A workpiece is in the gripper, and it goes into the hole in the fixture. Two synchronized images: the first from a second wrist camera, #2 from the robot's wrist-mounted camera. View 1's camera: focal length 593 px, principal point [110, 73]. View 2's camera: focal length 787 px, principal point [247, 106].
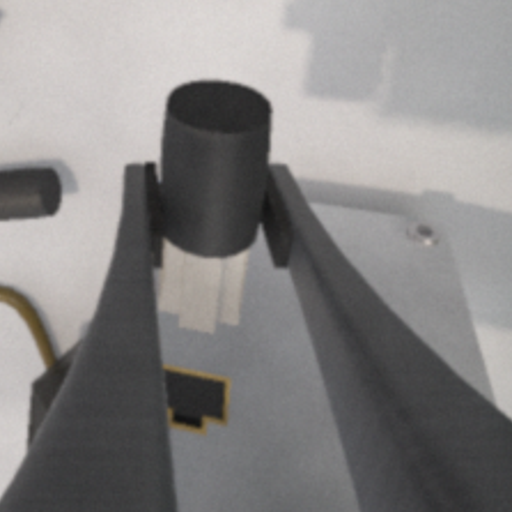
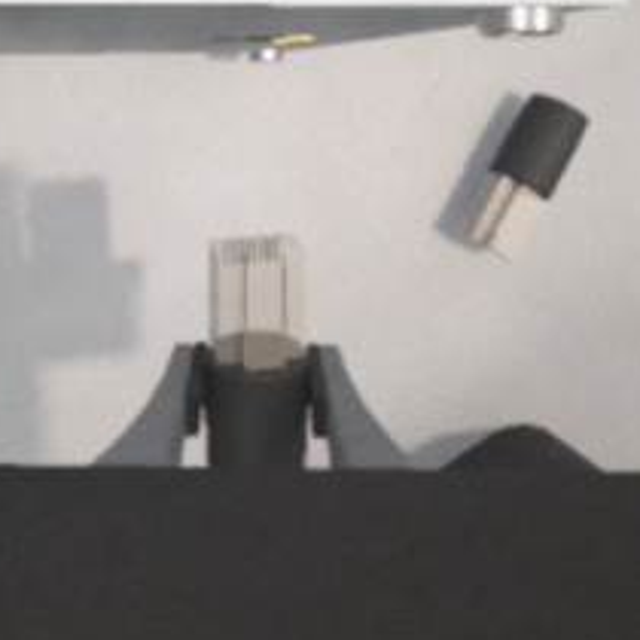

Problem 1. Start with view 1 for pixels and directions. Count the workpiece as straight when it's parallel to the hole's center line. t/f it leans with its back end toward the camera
false
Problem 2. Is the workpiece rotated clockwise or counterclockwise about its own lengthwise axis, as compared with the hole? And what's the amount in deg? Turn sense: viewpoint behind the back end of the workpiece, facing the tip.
0°
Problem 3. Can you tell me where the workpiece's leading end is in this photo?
[199, 301]
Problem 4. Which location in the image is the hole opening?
[190, 393]
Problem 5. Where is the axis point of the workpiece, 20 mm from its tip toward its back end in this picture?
[209, 195]
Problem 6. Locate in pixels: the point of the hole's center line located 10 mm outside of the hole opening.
[193, 361]
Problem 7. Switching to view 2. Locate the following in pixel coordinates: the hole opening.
[253, 39]
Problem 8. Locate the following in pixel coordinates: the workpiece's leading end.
[256, 242]
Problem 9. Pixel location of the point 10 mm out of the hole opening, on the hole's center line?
[254, 116]
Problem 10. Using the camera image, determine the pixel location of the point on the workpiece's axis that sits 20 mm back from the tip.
[256, 386]
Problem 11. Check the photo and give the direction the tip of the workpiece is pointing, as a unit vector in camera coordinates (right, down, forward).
[0.00, -0.99, -0.15]
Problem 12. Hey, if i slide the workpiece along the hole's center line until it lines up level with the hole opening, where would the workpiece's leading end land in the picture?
[253, 39]
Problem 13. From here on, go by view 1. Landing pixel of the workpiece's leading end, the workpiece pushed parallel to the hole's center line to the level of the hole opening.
[190, 393]
